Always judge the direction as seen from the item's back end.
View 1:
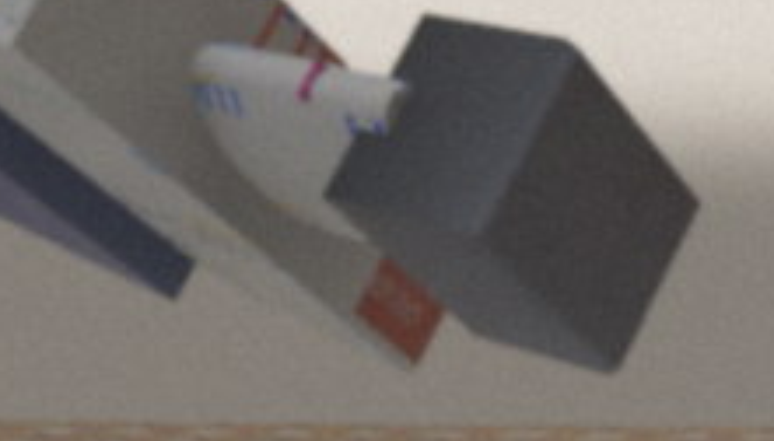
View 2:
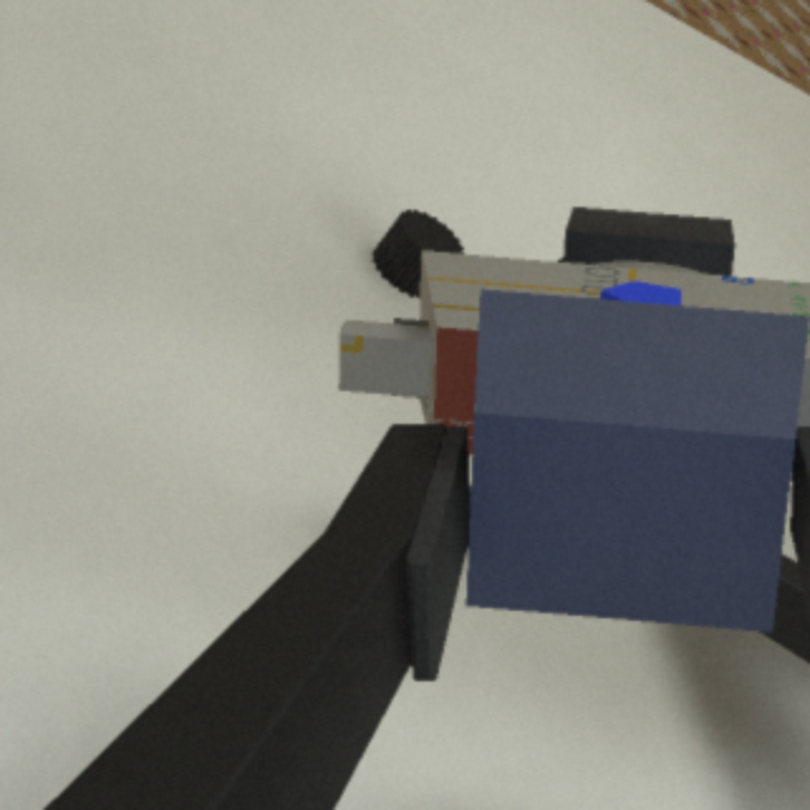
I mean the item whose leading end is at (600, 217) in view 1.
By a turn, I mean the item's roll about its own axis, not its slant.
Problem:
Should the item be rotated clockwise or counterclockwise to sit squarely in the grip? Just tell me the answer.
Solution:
counterclockwise
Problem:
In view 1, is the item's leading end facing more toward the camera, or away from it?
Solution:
toward
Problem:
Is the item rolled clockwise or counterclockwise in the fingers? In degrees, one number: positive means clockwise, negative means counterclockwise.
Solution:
4
